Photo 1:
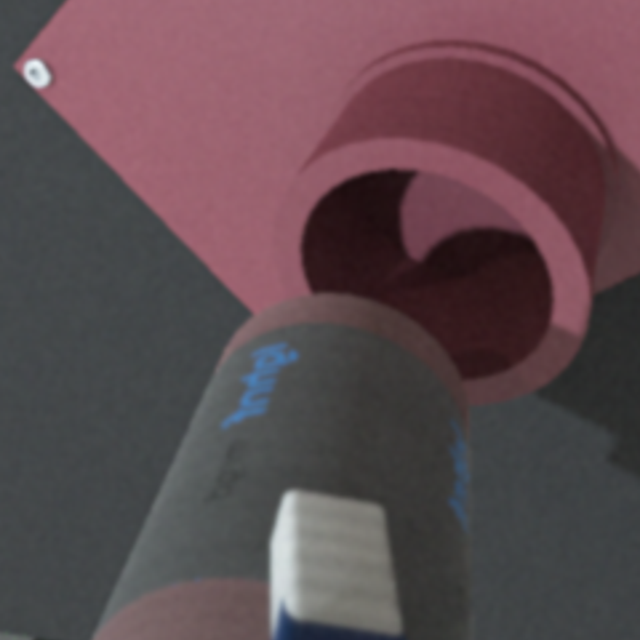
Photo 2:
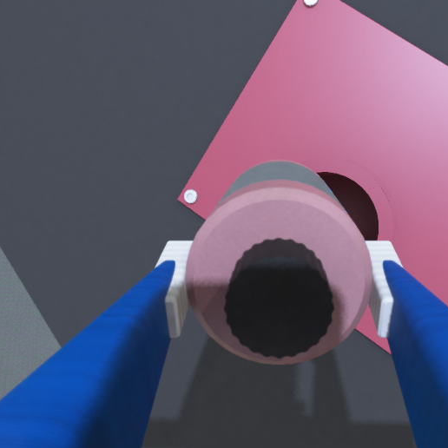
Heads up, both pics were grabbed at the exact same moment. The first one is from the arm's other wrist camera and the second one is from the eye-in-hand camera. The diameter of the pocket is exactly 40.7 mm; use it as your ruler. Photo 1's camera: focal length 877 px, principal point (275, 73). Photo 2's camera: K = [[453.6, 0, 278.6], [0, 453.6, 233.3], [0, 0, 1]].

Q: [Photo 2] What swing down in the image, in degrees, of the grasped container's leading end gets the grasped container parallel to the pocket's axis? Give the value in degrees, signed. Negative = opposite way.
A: 9
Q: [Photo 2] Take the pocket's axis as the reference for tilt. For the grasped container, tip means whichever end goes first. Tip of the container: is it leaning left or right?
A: Left.
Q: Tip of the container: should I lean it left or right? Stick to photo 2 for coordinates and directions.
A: Right.
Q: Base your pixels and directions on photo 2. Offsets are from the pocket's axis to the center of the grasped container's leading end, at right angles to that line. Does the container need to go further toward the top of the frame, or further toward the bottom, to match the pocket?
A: Further toward the bottom
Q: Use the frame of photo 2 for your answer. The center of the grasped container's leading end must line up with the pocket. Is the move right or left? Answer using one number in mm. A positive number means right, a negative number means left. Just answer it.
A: 13
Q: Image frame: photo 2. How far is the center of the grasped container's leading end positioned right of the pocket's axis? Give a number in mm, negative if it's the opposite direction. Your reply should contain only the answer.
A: -13
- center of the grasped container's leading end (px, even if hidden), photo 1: (340, 400)
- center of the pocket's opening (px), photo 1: (420, 279)
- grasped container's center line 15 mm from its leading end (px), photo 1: (326, 468)
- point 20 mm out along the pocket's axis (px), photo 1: (384, 368)
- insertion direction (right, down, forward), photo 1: [0.39, -0.42, 0.82]
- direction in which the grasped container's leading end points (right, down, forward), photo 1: [0.20, -0.26, 0.95]
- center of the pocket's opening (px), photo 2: (322, 227)
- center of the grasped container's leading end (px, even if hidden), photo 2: (279, 215)
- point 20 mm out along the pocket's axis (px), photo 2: (314, 231)
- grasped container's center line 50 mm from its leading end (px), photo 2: (279, 259)
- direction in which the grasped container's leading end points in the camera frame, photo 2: [0.00, -0.25, 0.97]
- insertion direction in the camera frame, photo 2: [0.23, -0.09, 0.97]
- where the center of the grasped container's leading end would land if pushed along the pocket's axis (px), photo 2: (289, 212)
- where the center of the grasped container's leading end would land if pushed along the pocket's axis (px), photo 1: (374, 324)
